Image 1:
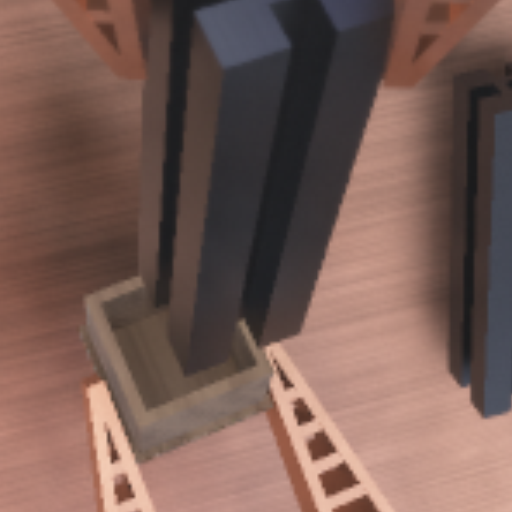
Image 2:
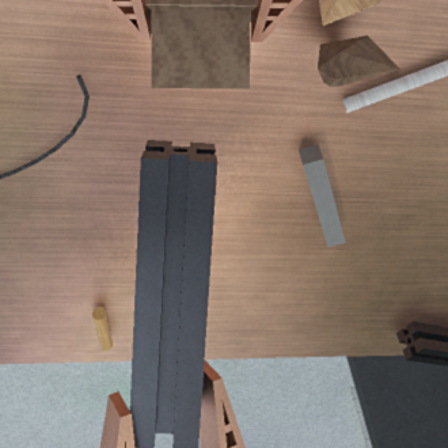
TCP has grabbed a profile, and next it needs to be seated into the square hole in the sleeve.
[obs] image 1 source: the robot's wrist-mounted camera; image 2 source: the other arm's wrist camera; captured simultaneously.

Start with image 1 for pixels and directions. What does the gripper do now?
Tilt the profile's back end 6° towards the camera, pivoting on its tip. Move the profile 5.7 mm left and 1.1 mm towards the camera. Then slide it straight in.

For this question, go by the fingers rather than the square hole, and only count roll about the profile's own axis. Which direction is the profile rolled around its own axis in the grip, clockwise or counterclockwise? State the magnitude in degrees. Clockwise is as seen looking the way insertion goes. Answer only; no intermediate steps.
26° counterclockwise
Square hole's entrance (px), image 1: (178, 334)
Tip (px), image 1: (218, 301)
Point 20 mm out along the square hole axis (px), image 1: (182, 298)
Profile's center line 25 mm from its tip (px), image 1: (230, 231)
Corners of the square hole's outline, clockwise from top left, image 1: (100, 303), (209, 259), (258, 365), (146, 411)
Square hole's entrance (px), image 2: (200, 86)
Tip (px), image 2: (180, 150)
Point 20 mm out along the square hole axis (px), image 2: (199, 157)
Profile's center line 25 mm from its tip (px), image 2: (175, 235)
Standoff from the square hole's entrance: 17.7 mm
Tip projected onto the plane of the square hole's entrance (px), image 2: (180, 86)
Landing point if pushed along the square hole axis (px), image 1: (212, 333)

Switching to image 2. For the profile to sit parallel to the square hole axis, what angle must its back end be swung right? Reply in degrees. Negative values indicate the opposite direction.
3

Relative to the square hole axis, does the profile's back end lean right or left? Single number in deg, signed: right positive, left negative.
-3

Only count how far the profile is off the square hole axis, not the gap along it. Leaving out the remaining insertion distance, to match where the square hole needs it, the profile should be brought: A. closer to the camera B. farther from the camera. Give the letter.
B

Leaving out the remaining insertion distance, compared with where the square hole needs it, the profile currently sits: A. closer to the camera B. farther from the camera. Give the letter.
A
